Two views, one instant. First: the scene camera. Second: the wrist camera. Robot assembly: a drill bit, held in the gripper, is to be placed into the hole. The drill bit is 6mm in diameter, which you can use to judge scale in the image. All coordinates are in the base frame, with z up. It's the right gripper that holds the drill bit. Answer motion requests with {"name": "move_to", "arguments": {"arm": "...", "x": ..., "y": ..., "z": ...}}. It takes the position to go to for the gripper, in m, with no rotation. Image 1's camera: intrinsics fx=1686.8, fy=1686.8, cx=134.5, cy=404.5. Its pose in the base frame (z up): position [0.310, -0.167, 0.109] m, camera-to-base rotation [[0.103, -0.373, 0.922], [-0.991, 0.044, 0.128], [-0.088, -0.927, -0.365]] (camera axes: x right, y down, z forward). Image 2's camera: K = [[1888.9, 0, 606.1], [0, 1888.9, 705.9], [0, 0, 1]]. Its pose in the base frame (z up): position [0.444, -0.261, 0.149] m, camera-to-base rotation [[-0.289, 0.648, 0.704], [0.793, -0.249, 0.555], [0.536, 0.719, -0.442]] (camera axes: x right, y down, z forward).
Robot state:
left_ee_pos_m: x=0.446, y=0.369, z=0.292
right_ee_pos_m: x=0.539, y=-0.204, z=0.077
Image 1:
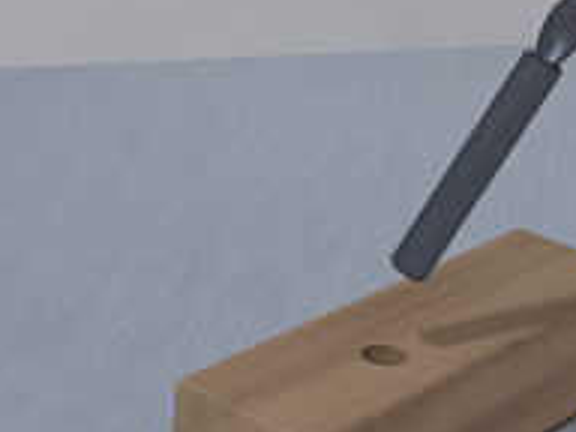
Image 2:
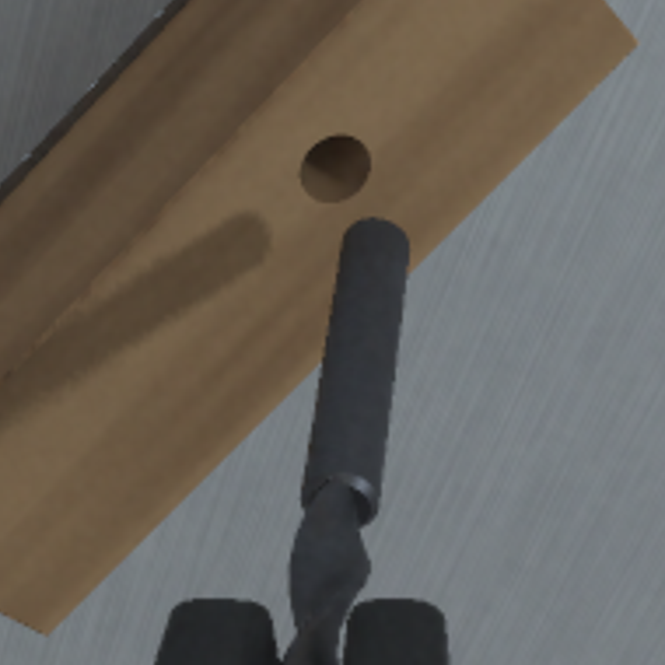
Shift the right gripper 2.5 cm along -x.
{"name": "move_to", "arguments": {"arm": "right", "x": 0.514, "y": -0.204, "z": 0.077}}
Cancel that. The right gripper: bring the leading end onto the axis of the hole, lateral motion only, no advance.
{"name": "move_to", "arguments": {"arm": "right", "x": 0.539, "y": -0.203, "z": 0.077}}
